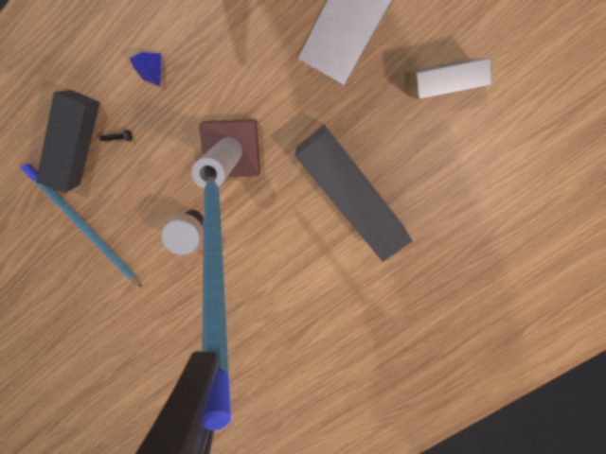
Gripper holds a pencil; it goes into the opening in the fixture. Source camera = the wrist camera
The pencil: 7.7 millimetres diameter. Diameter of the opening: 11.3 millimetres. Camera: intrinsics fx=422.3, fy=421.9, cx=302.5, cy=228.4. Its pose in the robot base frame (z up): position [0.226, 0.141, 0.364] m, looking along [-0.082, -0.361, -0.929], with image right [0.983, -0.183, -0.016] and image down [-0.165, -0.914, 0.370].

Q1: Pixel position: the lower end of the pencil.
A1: [211, 175]

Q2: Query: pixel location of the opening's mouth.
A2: [208, 174]

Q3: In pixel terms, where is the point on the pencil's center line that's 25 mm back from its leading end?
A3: [211, 198]

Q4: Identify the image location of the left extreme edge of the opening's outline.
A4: [199, 174]

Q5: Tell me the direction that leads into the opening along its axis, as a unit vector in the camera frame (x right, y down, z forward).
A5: [0.02, -0.37, 0.93]

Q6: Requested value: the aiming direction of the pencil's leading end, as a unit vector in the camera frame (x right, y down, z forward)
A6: [-0.19, -0.54, 0.82]

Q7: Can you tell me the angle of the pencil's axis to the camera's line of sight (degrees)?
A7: 26

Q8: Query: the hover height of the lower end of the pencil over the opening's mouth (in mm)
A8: 41.7

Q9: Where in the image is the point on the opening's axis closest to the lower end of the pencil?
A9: [190, 193]

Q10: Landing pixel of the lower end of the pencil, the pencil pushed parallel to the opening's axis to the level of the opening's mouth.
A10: [225, 159]

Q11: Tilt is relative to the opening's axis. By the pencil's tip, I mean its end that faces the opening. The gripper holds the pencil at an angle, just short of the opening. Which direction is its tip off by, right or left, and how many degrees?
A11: Left, 12 degrees

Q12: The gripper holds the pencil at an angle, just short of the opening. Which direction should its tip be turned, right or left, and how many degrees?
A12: Right, 12 degrees

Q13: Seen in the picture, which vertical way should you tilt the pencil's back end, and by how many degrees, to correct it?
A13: Up, 12°

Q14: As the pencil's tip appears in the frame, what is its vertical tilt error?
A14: Tip tilted up

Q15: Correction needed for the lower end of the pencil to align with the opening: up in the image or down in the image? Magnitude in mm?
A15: 9.8 mm down

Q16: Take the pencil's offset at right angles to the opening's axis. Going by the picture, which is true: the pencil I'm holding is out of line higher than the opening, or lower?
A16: higher

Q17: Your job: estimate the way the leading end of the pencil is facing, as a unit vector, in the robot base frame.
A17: [-0.16, 0.24, -0.96]

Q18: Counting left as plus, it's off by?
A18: -11.9 mm

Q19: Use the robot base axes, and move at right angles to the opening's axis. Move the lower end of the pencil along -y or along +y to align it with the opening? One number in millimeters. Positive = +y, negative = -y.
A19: -7.4

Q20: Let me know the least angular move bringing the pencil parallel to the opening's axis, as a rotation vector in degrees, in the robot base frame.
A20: [-14, -9, 0]

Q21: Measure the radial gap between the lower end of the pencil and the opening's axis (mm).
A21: 15.4
